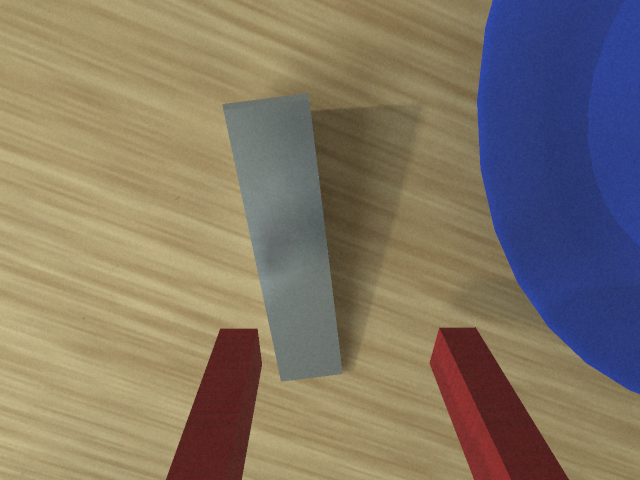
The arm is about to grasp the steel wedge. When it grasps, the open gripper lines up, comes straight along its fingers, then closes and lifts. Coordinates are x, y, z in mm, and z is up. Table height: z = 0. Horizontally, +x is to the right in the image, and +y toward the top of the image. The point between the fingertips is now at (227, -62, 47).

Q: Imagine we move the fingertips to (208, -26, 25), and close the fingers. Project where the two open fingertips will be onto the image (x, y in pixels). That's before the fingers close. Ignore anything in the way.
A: (214, 222) and (364, 222)

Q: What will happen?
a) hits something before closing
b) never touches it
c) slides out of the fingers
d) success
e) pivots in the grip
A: b
